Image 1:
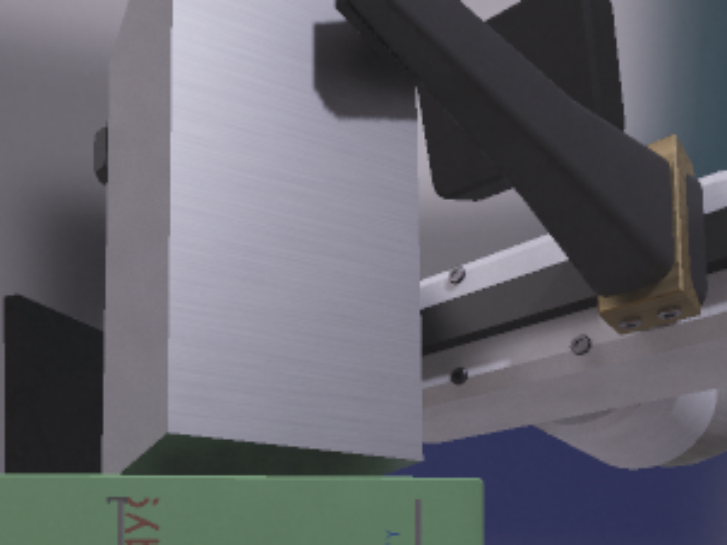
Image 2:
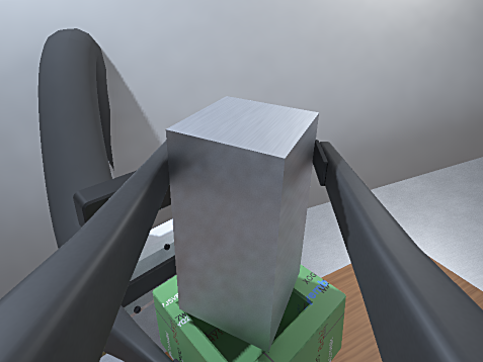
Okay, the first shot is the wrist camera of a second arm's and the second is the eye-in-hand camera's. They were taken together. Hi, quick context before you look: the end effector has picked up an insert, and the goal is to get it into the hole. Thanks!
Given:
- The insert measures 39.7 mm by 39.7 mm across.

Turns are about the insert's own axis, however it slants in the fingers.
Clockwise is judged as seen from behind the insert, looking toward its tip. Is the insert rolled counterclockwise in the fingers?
no
